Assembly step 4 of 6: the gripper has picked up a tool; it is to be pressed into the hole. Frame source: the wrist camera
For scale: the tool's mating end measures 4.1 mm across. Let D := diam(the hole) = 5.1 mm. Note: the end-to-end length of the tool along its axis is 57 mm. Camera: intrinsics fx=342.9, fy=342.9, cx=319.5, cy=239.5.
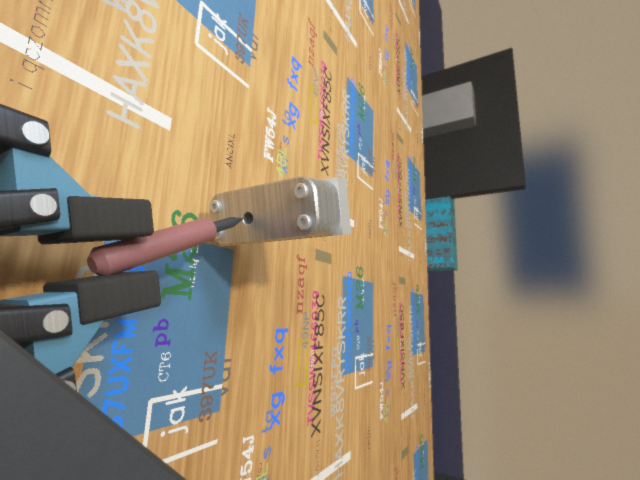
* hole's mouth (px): (247, 218)
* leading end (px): (242, 218)
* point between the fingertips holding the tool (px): (137, 254)
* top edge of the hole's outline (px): (247, 211)
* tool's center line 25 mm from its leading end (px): (191, 234)
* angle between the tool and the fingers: 12 degrees
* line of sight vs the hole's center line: 42 degrees
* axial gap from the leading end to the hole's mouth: 0.2 mm
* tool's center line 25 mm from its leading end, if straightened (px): (190, 218)
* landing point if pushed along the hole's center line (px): (243, 218)

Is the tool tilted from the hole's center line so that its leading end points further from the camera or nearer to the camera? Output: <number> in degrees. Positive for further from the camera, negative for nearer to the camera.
-1

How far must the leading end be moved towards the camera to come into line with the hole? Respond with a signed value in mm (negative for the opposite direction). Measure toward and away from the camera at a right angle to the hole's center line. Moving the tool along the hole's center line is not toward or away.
+2.5

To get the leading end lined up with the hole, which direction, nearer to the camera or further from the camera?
nearer

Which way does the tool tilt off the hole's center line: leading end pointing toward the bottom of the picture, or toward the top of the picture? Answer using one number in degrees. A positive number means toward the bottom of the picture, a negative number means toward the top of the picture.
-12

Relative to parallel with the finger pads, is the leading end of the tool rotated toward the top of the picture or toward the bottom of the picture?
up
